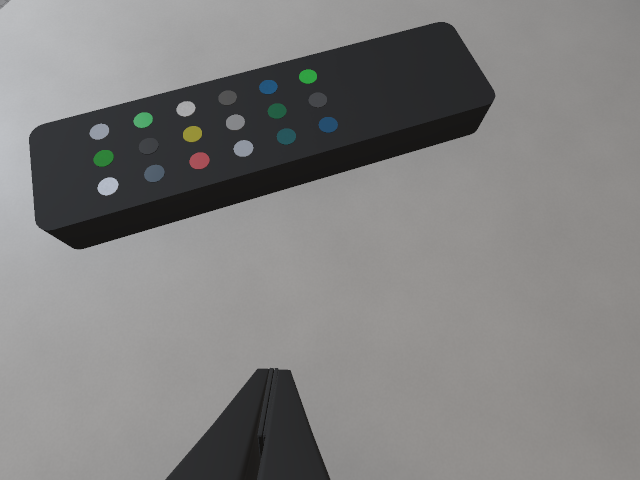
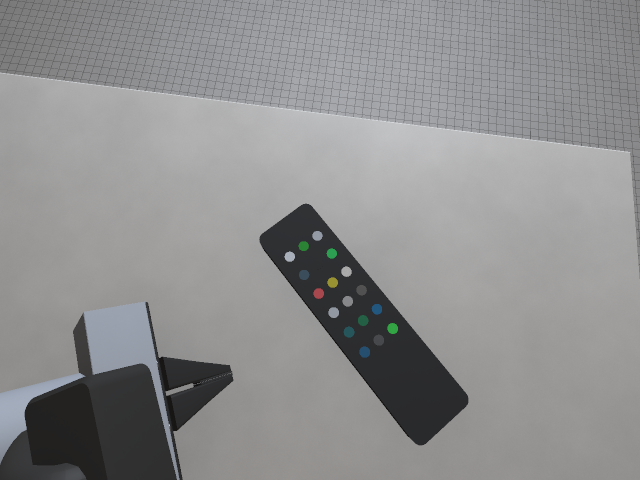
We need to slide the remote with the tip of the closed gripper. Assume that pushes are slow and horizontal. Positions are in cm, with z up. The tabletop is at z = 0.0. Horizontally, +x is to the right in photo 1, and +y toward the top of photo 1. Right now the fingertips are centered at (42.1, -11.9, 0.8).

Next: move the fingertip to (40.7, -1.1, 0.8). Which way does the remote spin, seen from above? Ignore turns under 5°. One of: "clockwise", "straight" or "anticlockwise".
clockwise

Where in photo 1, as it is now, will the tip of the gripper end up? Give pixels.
(251, 102)

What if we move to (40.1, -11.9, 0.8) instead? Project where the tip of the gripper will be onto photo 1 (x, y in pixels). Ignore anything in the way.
(210, 382)
